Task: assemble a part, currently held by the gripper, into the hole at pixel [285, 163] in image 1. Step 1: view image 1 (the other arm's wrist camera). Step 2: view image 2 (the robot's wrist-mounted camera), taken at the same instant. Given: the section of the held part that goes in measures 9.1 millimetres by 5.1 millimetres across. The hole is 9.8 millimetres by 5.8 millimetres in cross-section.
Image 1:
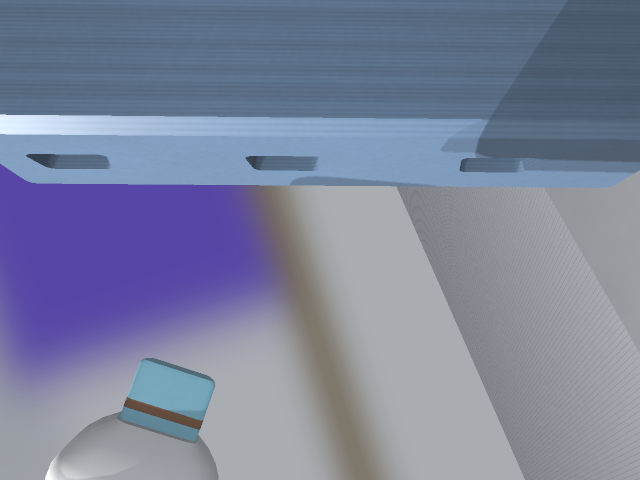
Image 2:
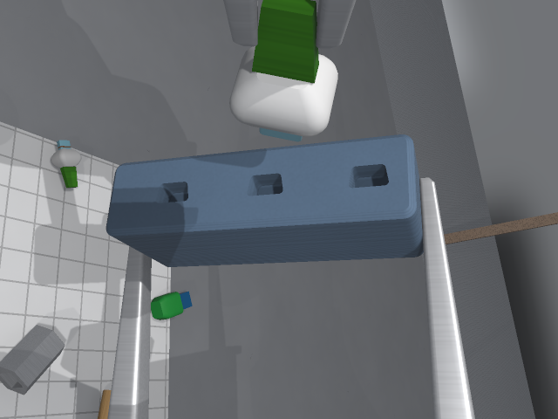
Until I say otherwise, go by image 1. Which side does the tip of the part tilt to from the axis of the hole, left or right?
right

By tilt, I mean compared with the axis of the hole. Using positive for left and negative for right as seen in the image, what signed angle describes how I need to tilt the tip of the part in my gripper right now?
17.8°

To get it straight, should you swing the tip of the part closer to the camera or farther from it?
farther

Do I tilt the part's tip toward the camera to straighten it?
No.

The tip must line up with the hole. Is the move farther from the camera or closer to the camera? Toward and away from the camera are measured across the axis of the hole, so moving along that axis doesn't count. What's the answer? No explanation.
closer

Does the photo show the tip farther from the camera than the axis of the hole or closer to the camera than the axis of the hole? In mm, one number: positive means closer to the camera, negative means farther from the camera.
-2.4

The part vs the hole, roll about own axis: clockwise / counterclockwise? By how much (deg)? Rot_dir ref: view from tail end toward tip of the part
9.6 deg clockwise

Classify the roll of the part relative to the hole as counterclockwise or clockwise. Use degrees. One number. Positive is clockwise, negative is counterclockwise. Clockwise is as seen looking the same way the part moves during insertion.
9.6
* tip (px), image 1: (180, 368)
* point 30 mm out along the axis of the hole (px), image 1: (282, 408)
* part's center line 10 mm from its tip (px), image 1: (150, 451)
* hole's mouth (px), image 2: (265, 184)
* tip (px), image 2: (282, 128)
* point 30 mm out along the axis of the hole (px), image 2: (220, 128)
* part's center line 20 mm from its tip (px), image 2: (285, 69)
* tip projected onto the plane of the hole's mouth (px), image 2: (311, 177)
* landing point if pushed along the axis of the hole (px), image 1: (189, 165)
